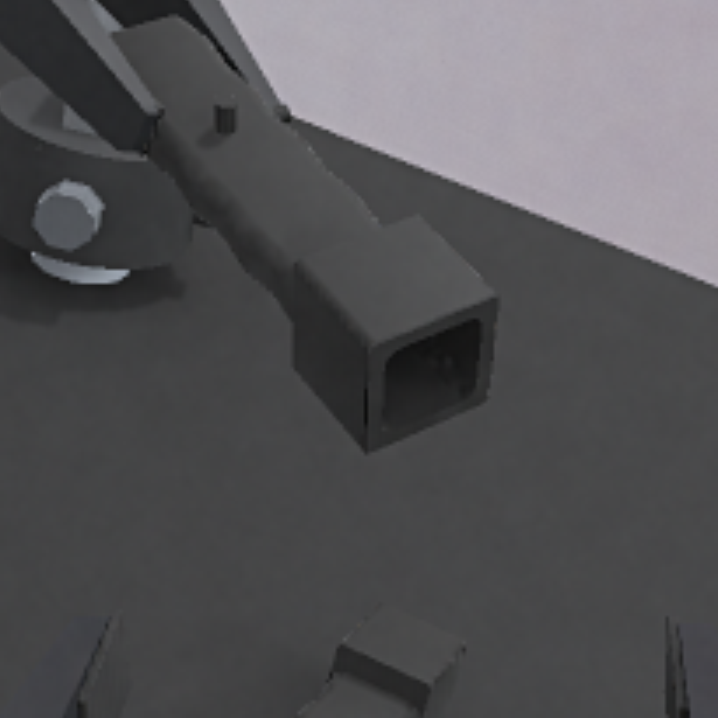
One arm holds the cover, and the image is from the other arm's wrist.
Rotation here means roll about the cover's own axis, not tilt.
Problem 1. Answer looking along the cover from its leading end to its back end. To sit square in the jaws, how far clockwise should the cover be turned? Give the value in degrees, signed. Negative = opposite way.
24
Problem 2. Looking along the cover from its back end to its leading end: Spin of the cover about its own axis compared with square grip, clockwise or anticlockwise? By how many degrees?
24° clockwise
